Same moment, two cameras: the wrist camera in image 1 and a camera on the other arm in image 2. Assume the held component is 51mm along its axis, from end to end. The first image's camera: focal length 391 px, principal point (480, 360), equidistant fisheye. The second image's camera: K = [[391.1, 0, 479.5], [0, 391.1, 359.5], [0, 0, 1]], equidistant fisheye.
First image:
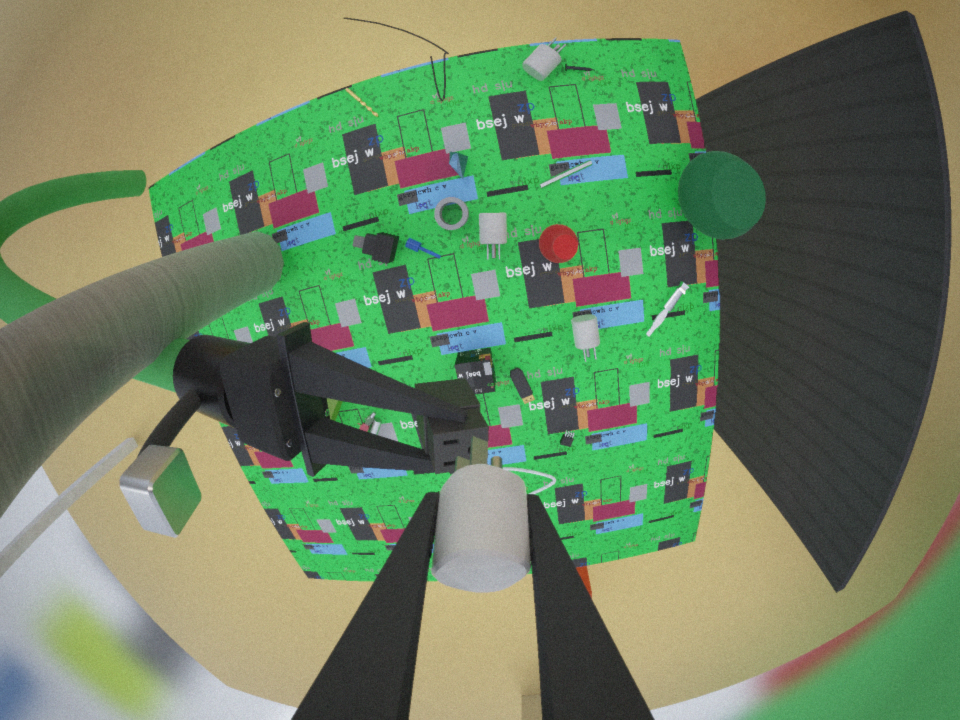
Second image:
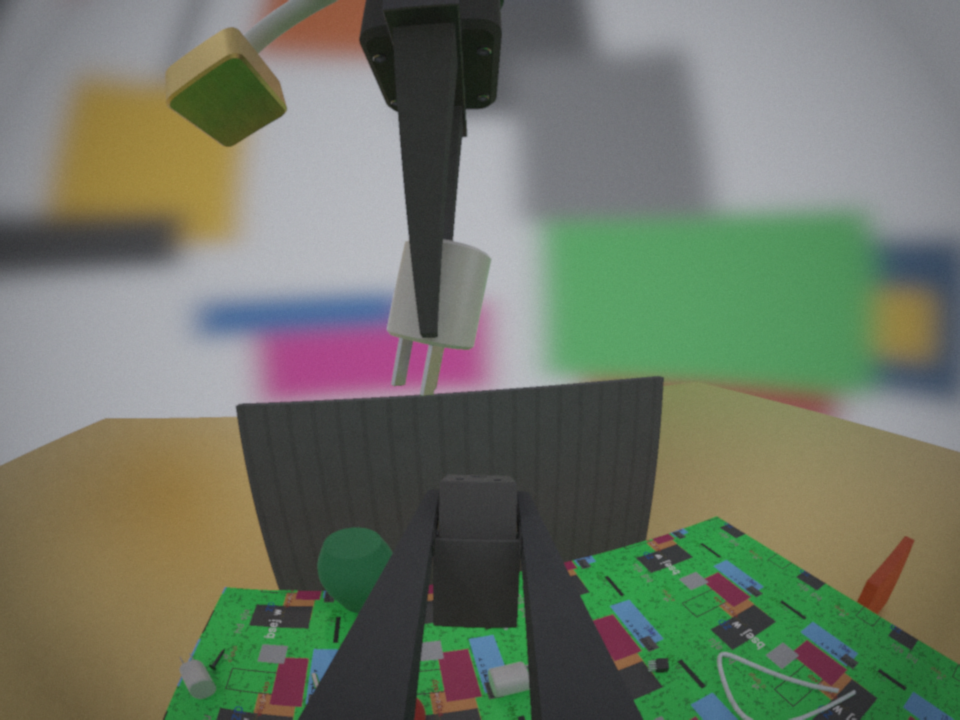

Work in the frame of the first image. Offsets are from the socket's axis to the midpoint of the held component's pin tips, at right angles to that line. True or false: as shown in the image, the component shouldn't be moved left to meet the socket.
False
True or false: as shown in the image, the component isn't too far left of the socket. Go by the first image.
True
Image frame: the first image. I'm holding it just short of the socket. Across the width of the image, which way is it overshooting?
To the right.
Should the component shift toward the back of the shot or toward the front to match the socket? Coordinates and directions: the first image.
Toward the back
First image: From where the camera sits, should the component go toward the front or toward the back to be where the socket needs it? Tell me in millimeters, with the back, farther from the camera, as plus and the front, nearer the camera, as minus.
+19.8 mm
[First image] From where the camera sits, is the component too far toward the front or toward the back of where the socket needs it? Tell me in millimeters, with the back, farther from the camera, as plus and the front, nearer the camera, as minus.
-19.8 mm
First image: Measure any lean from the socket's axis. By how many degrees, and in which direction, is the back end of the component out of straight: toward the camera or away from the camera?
4°, away from the camera
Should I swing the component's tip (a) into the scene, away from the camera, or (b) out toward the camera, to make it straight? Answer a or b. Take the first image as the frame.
a
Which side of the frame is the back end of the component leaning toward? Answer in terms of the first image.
Left
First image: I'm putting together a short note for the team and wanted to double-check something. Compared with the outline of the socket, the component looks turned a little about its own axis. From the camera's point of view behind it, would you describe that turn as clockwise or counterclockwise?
Clockwise
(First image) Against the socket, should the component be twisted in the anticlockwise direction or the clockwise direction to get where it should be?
anticlockwise
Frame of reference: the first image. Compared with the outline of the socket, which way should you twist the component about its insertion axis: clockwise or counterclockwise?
Twist it counterclockwise.
